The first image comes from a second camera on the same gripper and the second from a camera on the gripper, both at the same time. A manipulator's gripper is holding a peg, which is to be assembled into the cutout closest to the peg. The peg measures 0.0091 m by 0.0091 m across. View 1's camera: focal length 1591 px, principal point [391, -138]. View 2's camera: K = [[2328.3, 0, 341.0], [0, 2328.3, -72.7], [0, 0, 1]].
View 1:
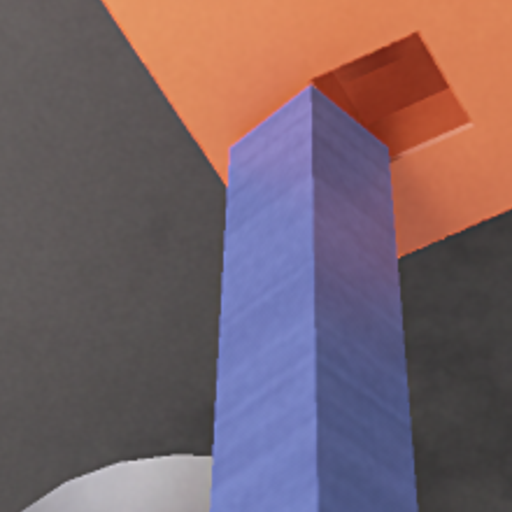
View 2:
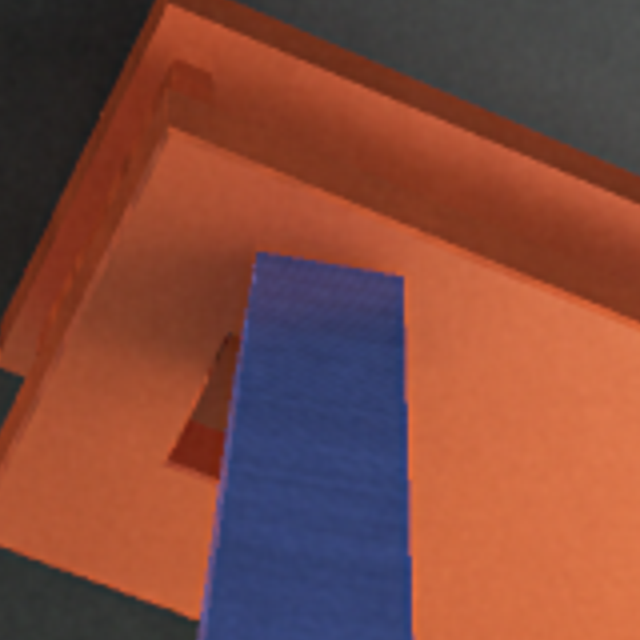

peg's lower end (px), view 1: [309, 148]
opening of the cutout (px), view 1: [391, 103]
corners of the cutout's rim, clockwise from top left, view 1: [311, 82], [417, 34], [470, 124], [366, 170]
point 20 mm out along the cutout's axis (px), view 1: [397, 260]
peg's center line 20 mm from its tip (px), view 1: [311, 331]
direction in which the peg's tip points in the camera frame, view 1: [-0.05, -0.49, 0.87]
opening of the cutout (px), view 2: [268, 427]
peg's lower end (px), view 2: [317, 331]
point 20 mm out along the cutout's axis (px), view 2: [281, 609]
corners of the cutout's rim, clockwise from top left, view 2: [231, 337], [369, 392], [303, 515], [167, 462]
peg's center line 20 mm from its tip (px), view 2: [308, 484]
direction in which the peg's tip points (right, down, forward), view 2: [0.02, -0.24, 0.97]
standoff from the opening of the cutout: 0.7 mm
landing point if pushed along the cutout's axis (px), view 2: [317, 326]
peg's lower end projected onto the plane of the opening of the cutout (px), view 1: [309, 142]
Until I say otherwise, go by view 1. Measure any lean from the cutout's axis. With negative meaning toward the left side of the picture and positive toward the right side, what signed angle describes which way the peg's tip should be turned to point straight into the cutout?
+2°
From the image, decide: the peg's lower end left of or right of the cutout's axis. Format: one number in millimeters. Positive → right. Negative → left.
-6.7
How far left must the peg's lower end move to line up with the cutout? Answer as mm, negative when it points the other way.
-6.7
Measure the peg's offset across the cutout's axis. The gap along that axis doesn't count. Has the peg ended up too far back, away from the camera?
Yes
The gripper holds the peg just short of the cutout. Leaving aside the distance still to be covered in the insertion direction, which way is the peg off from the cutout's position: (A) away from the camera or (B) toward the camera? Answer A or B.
A
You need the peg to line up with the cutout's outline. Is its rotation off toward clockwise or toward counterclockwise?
It's off toward counterclockwise.
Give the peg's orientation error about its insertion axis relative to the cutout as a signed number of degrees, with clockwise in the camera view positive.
-16°
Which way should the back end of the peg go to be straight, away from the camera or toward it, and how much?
Toward the camera, 5 degrees.
